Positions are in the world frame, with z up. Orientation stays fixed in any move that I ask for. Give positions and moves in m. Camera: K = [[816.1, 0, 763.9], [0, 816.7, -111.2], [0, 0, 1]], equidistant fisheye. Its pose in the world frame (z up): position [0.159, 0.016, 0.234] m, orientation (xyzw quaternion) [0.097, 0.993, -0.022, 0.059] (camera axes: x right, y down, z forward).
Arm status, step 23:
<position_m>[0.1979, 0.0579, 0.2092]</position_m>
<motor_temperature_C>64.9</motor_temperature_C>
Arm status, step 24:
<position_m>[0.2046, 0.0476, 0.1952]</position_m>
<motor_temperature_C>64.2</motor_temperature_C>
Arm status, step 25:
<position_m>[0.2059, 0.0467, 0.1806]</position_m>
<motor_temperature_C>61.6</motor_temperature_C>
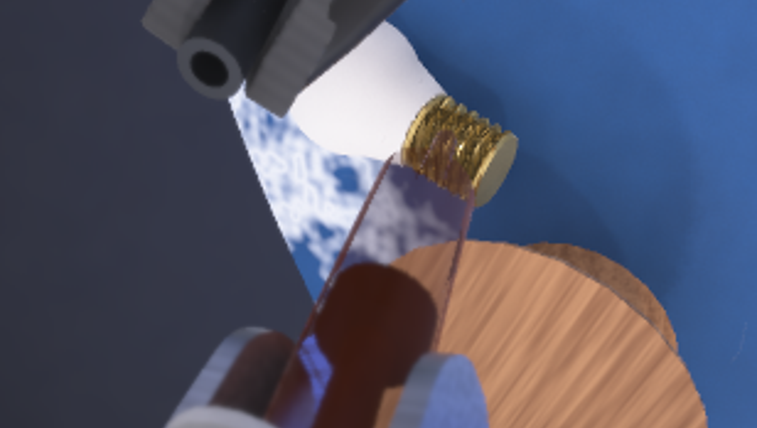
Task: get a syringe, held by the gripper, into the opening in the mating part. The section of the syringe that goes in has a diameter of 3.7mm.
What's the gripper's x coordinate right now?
0.2059

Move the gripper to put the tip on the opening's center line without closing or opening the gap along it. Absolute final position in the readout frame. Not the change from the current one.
[0.2359, 0.0329, 0.1956]

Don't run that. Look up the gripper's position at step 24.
[0.2046, 0.0476, 0.1952]
